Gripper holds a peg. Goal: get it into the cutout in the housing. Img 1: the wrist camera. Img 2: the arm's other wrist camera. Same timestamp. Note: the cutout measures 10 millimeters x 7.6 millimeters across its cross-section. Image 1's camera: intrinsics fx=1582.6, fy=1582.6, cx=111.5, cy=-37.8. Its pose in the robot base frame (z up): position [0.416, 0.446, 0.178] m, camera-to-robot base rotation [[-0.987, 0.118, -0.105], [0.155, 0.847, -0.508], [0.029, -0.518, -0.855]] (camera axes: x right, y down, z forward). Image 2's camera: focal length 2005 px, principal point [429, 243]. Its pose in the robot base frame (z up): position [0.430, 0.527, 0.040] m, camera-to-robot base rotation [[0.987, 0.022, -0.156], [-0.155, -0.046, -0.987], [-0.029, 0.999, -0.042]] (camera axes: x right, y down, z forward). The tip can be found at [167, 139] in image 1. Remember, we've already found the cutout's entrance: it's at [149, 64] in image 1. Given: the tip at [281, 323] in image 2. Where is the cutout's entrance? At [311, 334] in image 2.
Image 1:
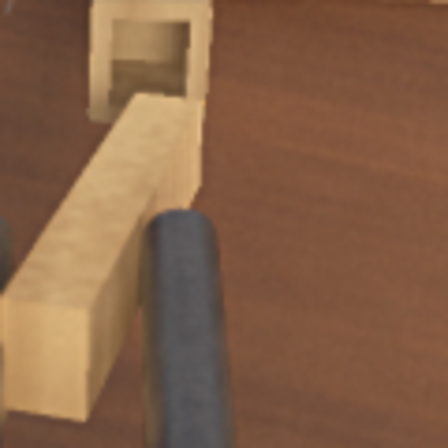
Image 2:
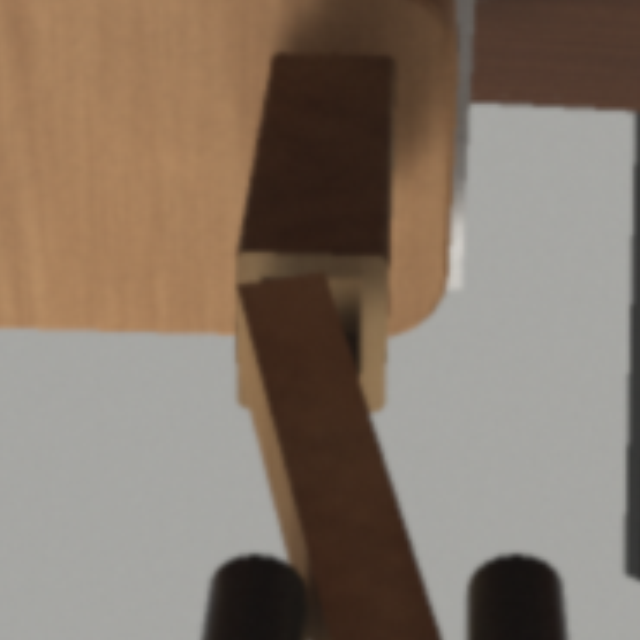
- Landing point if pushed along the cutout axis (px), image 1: [165, 103]
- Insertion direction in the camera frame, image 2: [0.00, -0.47, 0.88]
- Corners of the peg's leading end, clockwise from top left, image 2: [236, 284], [324, 271], [325, 361], [240, 374]

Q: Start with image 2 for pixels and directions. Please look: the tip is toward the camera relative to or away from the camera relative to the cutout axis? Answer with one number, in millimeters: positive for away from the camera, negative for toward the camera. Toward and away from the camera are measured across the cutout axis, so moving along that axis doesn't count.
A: -4.3

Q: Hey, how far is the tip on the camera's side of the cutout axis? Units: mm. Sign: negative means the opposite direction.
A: +4.3
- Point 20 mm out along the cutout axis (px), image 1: [154, 186]

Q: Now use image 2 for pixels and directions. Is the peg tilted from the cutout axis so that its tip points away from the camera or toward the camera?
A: Toward

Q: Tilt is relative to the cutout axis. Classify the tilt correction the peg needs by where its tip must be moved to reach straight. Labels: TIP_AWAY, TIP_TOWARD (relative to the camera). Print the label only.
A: TIP_AWAY
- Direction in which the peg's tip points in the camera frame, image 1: [0.24, -0.27, 0.93]
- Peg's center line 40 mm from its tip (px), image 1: [51, 345]
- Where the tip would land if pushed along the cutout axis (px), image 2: [287, 281]
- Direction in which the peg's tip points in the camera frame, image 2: [-0.24, -0.63, 0.74]

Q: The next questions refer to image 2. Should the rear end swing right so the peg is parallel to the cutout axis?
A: No

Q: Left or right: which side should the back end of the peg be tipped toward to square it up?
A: Left

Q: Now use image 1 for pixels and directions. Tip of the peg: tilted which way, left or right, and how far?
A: 13° to the right
